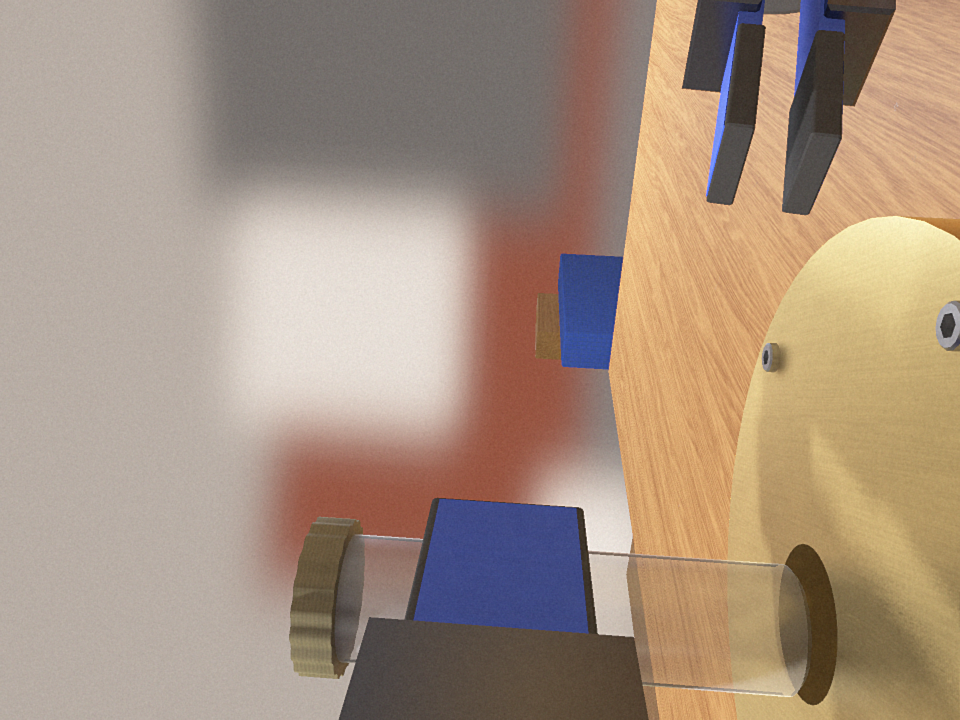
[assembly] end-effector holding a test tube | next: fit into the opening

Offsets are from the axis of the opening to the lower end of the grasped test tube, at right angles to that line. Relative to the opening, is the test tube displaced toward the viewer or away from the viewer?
Away from the viewer
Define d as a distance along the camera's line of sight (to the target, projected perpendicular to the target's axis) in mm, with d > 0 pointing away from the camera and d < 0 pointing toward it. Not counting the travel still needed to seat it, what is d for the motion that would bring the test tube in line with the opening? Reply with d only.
-4.4
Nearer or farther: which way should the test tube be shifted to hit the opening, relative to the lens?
Nearer
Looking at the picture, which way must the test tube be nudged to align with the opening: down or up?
Up
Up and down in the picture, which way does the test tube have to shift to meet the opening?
Up
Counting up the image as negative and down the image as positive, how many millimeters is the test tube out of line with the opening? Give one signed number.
+1.3 mm
